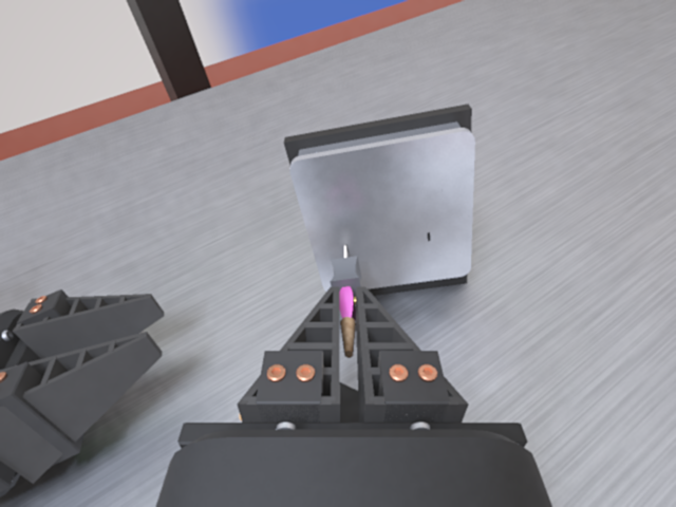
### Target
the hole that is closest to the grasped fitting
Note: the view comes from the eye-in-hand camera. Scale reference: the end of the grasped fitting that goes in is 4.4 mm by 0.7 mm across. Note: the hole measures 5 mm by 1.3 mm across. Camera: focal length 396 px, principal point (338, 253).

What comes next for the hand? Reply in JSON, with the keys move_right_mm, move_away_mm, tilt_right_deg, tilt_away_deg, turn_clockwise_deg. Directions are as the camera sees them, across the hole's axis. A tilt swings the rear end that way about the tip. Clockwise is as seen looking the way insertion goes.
{"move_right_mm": 0.2, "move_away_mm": 0.1, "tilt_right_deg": 0, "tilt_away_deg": 0, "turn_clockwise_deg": 0}

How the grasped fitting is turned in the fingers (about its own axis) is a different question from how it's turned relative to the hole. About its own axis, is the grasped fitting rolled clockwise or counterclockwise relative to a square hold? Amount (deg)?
Hard to tell from this view: probably between 20° clockwise and 15° counterclockwise. A closer look or another angle would help.
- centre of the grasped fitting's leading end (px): (345, 248)
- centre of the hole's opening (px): (346, 248)
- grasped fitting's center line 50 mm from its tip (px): (348, 332)
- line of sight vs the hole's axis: 38°

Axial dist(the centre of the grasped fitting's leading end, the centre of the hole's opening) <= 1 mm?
yes
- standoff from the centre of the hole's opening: 0.2 mm
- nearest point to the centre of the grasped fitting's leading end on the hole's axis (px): (346, 249)
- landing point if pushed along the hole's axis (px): (345, 248)
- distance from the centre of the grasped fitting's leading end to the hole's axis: 0.3 mm
